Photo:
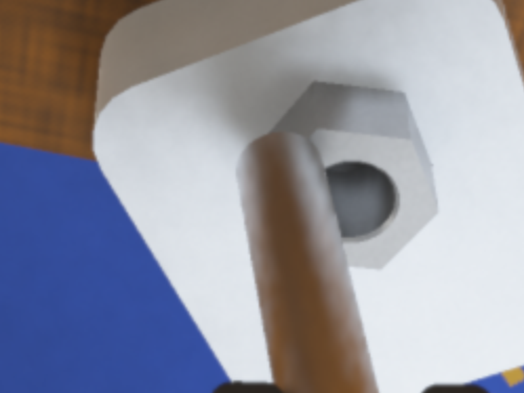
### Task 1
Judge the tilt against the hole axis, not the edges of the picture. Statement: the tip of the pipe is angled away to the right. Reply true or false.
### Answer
false

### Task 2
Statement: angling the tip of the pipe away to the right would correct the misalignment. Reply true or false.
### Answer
true

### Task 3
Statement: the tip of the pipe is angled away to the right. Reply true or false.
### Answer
false

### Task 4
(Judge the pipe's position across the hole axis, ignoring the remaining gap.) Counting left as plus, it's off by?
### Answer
8.0 mm

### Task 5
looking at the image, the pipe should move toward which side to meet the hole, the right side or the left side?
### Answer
the right side

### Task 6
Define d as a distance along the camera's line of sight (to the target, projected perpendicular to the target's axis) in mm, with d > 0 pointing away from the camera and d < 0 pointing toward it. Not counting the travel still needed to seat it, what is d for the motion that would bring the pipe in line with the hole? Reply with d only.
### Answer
5.5
